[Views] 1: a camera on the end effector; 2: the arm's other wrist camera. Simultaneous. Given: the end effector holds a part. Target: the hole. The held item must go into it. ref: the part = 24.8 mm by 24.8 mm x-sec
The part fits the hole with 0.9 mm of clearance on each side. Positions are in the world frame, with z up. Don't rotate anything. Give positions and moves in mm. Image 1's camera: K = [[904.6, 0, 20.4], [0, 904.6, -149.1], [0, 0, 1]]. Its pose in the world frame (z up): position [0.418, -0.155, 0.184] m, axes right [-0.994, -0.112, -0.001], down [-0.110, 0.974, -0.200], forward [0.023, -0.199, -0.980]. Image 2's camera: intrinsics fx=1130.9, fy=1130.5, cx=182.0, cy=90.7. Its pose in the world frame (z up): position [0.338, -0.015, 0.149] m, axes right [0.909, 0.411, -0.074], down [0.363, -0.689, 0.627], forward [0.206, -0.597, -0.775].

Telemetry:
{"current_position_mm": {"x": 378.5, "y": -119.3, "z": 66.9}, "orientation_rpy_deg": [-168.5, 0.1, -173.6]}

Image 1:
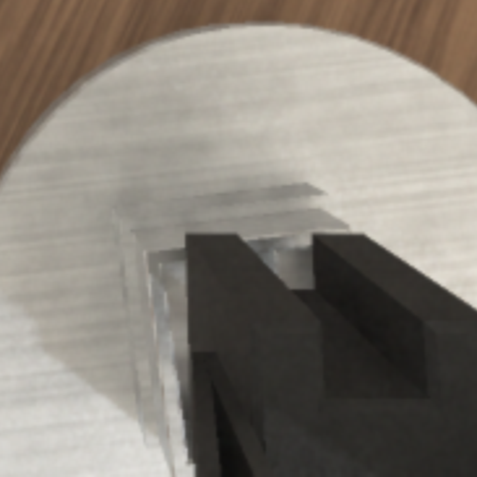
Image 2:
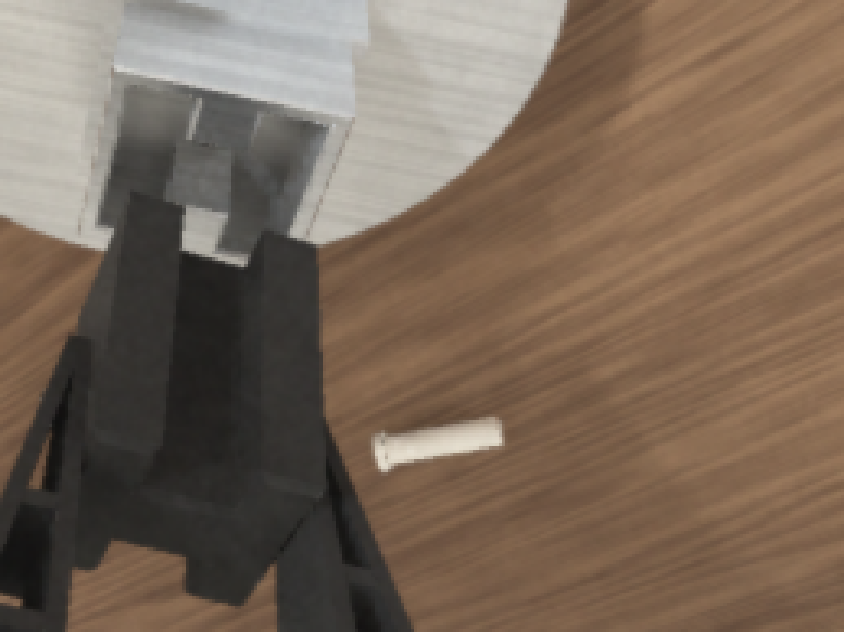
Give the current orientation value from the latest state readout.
[-168.5, 0.1, -173.6]
